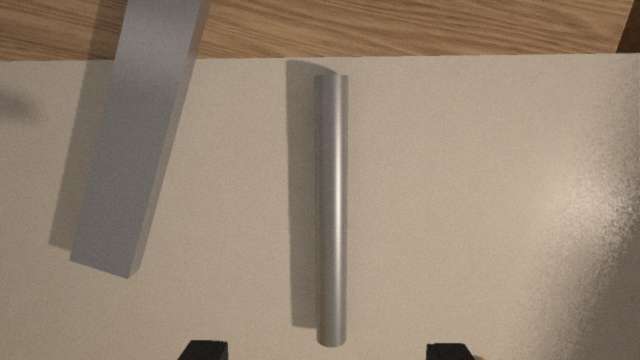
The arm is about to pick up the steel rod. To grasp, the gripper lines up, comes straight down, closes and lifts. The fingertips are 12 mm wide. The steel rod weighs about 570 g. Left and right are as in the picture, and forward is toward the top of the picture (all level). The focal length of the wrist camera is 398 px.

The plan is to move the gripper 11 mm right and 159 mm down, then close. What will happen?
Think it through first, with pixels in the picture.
Open fingertips: [299, 213] and [387, 214]
Their height above the table: 6 mm
Way in: clear.
The fingers overlap it by 16 mm from their tips.
Width at the pads: 21 mm
Once gripped, the pads press on it head-on.
Weight: about 570 g
Center of mass: [331, 216], 0 mm horizontally from the middle of where it's gripped
The pads can hold that.
Answer: It's held firmly, and lifts cleanly.

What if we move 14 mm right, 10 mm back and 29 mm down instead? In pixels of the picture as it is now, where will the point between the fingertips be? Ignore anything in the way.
[363, 334]

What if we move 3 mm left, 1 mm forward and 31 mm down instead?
[317, 306]

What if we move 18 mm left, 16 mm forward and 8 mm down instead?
[272, 300]

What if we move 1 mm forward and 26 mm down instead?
[326, 312]

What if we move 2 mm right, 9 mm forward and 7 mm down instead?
[333, 321]

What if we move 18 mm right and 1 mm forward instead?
[384, 355]
